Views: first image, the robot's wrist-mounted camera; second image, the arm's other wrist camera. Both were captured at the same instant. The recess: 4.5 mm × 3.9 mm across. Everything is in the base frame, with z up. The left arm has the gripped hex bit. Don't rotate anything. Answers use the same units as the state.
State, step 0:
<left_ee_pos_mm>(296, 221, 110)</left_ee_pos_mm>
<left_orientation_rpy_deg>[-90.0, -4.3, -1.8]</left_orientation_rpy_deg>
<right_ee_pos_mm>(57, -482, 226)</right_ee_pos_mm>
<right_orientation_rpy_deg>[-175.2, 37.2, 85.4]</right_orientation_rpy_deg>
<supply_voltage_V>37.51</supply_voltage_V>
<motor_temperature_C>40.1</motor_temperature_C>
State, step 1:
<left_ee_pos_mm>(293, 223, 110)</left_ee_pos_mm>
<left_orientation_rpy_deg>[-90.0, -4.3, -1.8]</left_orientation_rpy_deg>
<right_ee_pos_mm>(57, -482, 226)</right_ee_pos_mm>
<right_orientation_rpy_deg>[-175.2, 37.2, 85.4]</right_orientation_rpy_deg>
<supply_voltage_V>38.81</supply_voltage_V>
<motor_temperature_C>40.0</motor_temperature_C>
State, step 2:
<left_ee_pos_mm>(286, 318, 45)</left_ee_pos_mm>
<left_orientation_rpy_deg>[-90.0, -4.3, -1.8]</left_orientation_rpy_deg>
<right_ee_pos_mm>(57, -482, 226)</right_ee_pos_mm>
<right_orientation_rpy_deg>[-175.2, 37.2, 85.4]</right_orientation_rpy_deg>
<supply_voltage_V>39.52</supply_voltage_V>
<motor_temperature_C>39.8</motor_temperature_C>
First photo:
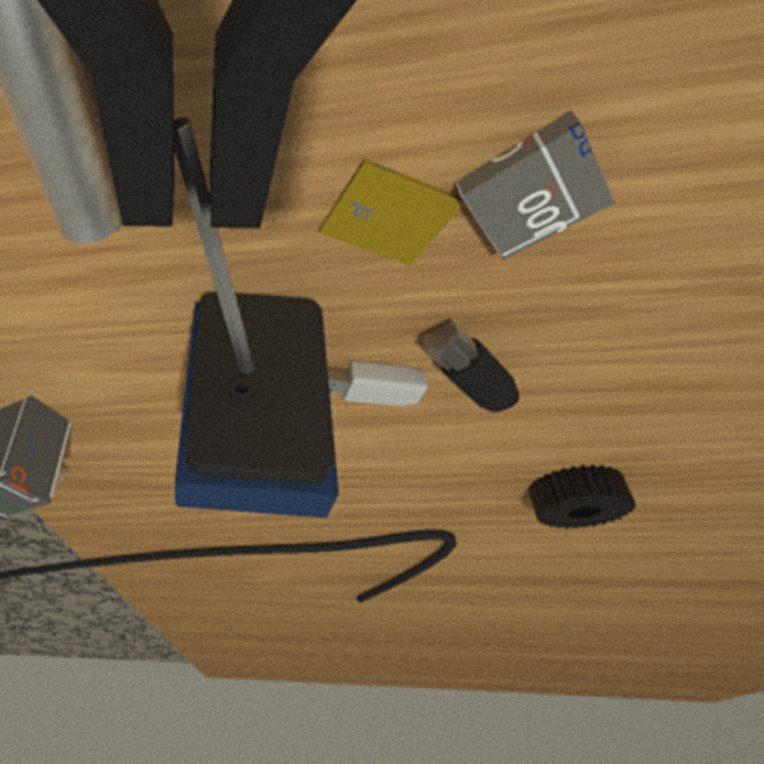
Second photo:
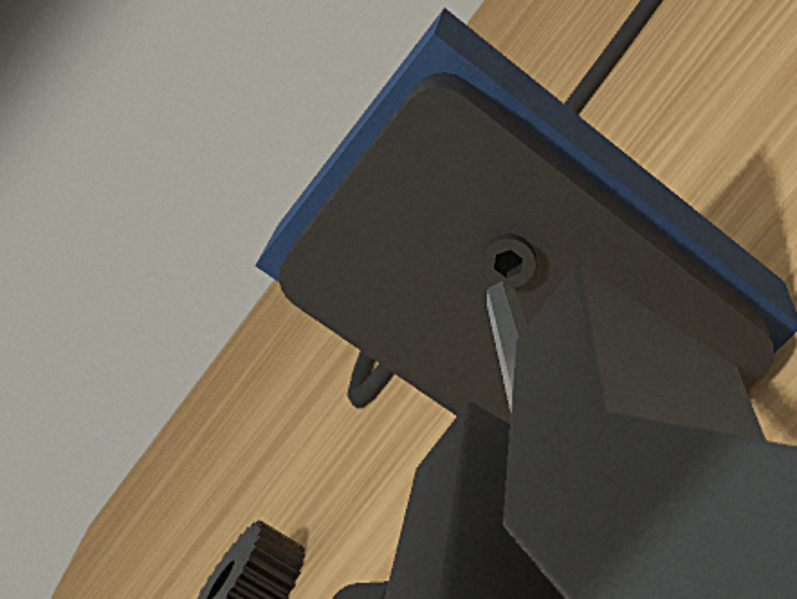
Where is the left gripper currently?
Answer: (286, 318, 45)
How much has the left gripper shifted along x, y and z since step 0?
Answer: (-10, 97, -65)
